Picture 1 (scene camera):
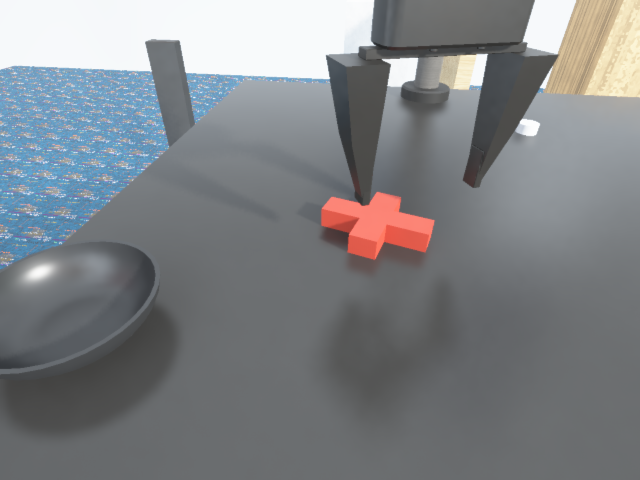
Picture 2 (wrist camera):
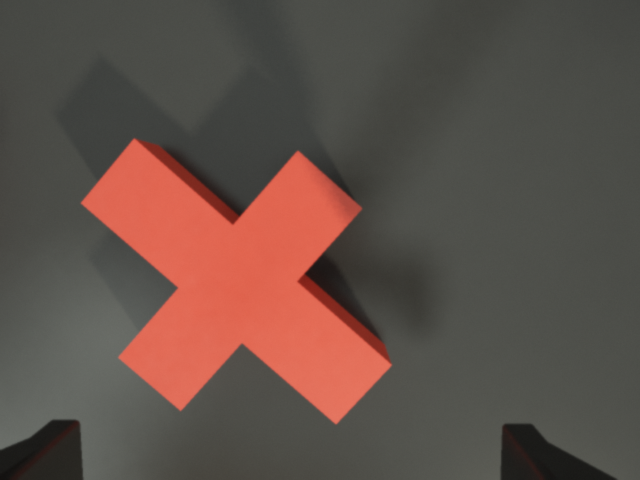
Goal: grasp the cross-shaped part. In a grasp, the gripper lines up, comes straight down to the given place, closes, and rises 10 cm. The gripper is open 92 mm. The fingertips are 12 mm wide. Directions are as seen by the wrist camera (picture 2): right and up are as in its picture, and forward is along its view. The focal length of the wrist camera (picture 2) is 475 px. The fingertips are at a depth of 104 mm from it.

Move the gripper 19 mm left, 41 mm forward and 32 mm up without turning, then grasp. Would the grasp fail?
No.

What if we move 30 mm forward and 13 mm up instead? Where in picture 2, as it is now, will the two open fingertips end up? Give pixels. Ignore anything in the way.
[135, 357] and [459, 359]
